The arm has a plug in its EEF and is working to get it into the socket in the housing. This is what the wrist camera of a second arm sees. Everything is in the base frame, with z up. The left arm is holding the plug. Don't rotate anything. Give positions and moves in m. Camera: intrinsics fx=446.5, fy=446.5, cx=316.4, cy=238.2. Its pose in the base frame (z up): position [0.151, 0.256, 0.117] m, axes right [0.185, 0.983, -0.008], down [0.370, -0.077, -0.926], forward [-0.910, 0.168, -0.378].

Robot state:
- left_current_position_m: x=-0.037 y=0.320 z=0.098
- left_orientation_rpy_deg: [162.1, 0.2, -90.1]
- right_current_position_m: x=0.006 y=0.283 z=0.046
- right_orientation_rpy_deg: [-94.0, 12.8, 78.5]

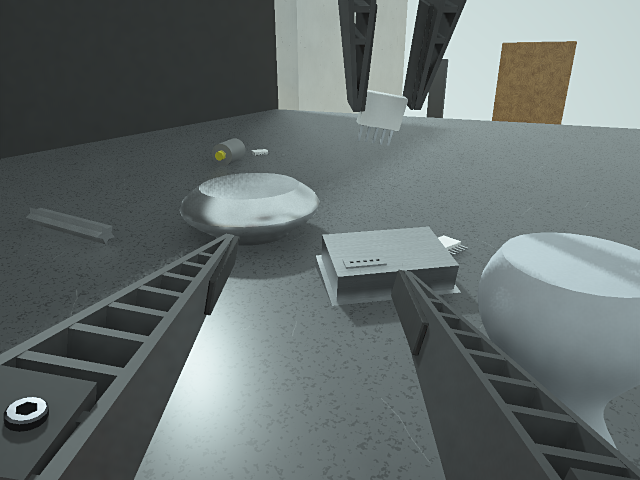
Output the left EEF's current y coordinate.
0.320
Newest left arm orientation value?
[162.1, 0.2, -90.1]
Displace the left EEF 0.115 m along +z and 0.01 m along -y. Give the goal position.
x=-0.037 y=0.310 z=0.213
